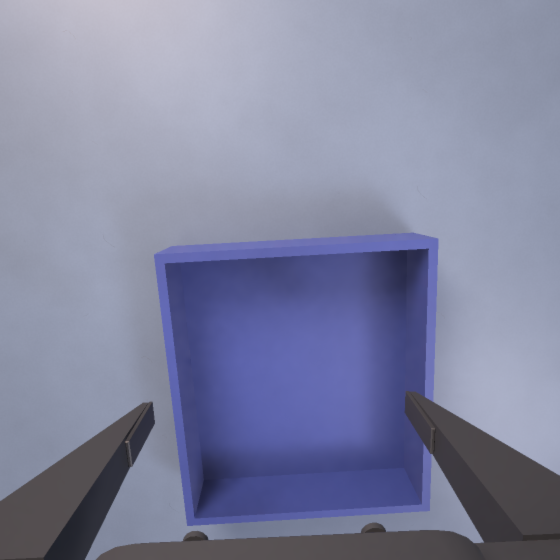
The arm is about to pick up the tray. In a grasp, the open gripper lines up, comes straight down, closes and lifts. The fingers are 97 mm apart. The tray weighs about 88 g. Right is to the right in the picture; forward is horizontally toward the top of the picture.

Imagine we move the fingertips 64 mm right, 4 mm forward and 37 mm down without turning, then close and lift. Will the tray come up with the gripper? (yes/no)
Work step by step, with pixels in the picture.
Open fingertips: (310, 360) and (510, 352)
Their height above the table: 16 mm
Way in: clear.
The fingers overlap it by 13 mm from their tips.
Width at the pads: 3 mm
Once gripped, the pads press on it head-on.
Weight: about 88 g
Center of mass: (300, 373), 58 mm horizontally from the middle of where it's gripped
The pads can hold that.
Answer: yes

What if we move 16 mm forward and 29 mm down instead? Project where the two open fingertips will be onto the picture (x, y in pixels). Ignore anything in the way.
(171, 344) and (385, 336)

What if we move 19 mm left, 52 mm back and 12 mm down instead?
(126, 503) and (344, 494)

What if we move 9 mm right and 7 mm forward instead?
(177, 395) and (430, 384)

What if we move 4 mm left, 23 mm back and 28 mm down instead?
(167, 424) and (373, 416)
